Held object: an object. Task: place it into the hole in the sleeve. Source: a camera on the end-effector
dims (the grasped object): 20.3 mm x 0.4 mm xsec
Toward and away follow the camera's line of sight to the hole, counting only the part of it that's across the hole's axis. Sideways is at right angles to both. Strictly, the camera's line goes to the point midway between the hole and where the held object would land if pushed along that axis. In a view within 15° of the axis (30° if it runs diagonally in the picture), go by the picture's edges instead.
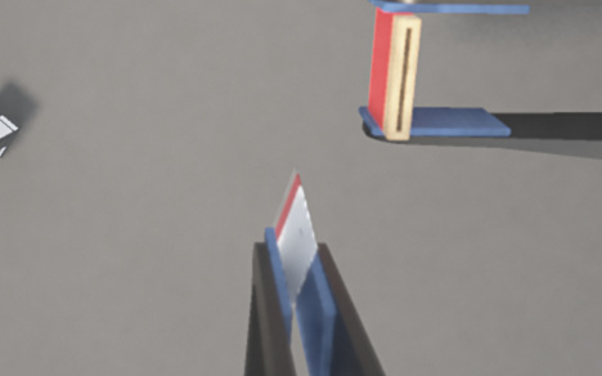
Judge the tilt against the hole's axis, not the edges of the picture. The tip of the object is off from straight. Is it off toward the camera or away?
toward
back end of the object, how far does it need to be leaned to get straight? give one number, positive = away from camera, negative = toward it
-3°
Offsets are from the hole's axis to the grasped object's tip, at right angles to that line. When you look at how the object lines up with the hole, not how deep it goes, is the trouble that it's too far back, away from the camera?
Yes
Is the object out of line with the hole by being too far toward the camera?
No
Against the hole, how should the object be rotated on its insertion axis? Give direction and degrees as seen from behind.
Anticlockwise 17°
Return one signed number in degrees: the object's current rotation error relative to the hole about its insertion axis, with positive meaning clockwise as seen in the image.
17
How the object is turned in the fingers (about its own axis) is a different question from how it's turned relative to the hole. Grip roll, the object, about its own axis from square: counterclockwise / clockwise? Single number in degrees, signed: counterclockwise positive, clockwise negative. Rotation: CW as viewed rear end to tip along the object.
-17
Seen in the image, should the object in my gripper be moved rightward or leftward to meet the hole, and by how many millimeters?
Rightward, 33.0 mm
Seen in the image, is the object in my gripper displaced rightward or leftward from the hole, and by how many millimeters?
Leftward, 33.0 mm
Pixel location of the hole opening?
x=404, y=81
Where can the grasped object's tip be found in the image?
x=279, y=208
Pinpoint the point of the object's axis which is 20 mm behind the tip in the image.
x=287, y=255
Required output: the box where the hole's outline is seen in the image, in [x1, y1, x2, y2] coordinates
[396, 27, 412, 132]
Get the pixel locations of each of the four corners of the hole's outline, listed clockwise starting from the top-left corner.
x=406, y=27, x=412, y=27, x=401, y=132, x=396, y=132
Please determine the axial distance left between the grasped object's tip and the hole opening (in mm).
1.7 mm
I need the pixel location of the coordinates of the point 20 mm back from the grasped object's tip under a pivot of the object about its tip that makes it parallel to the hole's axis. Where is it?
x=286, y=250
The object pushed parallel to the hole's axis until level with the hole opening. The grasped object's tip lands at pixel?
x=279, y=205
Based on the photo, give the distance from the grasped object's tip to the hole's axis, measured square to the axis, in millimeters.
35.8 mm
